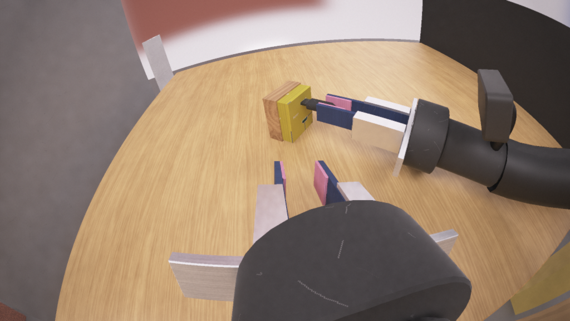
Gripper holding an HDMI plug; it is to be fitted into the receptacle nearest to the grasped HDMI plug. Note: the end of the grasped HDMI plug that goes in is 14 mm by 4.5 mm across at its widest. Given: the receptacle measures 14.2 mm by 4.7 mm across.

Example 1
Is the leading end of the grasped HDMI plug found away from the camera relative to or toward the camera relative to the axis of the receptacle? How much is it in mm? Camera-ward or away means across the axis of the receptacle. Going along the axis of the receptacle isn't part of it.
Hard to tell from this view: somewhere between 7.0 mm toward and 5.0 mm away. A closer look or another angle would help.
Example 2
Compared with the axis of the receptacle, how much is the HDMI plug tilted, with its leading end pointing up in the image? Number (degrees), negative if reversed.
1
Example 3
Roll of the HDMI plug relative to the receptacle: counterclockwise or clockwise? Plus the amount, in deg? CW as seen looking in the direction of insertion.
Unclear from this view: somewhere between 10° clockwise and 35° counterclockwise. I'd look again from closer, or from another side.
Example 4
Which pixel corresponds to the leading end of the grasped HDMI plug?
(303, 102)
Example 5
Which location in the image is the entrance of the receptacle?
(303, 102)
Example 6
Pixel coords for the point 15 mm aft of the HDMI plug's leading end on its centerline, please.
(313, 104)
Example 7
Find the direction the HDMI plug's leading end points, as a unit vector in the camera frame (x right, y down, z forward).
[-0.82, -0.32, 0.47]
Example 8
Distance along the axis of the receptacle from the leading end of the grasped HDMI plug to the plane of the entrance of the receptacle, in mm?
0.2 mm
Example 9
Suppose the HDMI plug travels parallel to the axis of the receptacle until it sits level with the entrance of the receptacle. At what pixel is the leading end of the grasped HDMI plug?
(303, 102)
